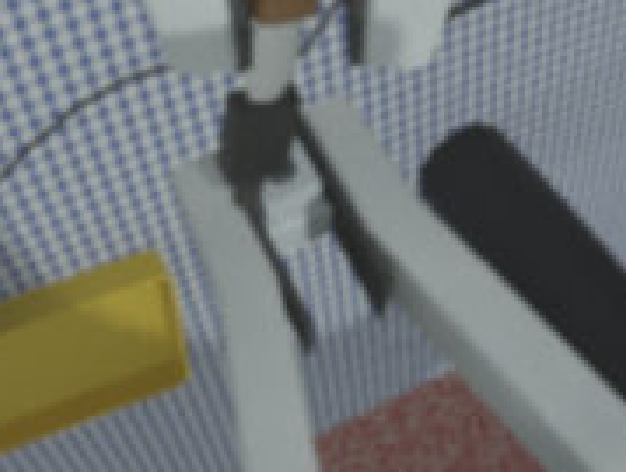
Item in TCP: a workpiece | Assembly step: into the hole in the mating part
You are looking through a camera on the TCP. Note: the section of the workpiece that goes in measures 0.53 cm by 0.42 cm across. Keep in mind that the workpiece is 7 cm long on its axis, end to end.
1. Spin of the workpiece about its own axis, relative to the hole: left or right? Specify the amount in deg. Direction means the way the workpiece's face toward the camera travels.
Unclear from this view: probably between 12° left and 18° right. A closer look or another angle would help.
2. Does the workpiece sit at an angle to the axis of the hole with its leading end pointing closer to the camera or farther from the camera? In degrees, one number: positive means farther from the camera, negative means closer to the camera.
-13
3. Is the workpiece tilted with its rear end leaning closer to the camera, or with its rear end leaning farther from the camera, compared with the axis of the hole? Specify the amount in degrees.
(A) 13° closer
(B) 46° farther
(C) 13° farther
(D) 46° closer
C
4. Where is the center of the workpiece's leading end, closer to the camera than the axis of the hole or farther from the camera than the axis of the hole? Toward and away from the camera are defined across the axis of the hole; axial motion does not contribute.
Closer
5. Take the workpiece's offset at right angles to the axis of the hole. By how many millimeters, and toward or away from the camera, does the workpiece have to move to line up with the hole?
5 mm away from the camera.
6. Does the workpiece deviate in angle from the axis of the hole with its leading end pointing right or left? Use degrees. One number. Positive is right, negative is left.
-12
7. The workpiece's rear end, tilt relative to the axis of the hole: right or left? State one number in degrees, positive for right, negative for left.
12
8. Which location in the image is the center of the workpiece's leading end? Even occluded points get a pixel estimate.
(246, 199)
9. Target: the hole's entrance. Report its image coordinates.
(280, 169)
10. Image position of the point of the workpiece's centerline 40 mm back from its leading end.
(277, 27)
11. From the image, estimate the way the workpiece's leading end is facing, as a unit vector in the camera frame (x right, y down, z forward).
[-0.14, 0.48, 0.86]
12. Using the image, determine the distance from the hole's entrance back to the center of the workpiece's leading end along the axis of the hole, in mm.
1 mm
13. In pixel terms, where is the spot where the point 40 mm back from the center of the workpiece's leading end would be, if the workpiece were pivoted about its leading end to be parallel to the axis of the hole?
(224, 82)
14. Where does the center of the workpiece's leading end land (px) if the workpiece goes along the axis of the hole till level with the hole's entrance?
(246, 201)
